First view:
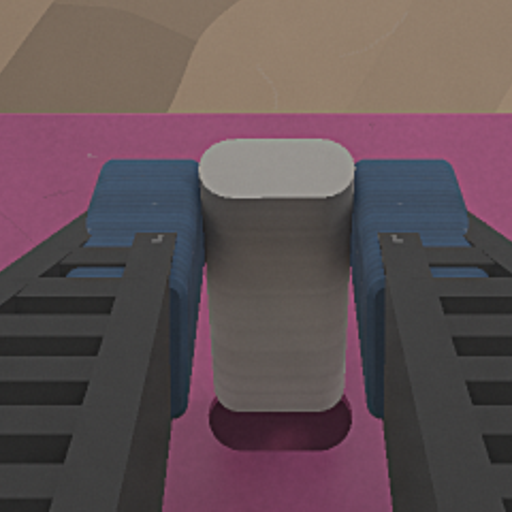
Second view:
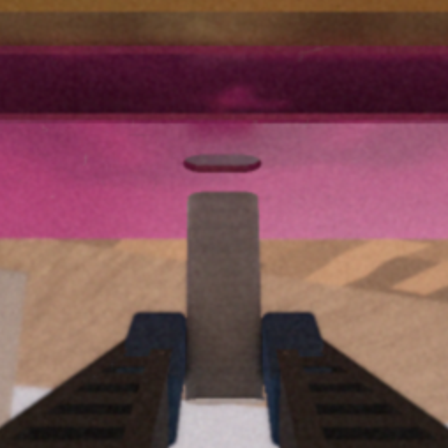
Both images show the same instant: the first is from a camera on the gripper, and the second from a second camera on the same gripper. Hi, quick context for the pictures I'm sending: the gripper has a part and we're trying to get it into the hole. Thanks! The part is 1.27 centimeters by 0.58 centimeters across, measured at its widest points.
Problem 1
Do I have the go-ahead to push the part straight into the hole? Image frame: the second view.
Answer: Yes. It's lined up and straight, so slide it straight in.
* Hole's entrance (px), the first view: (280, 415)
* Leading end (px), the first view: (279, 384)
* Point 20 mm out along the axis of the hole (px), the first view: (280, 310)
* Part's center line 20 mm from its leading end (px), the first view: (277, 271)
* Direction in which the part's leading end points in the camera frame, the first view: [0.01, 0.73, 0.69]
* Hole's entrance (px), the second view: (222, 163)
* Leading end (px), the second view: (222, 198)
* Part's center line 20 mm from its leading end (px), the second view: (223, 307)
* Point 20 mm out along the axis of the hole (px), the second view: (222, 268)
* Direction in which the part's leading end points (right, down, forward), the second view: [-0.01, -0.89, 0.45]
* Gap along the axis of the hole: 7.0 mm
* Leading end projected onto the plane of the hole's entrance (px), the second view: (223, 163)
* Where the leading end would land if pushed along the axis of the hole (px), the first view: (279, 418)
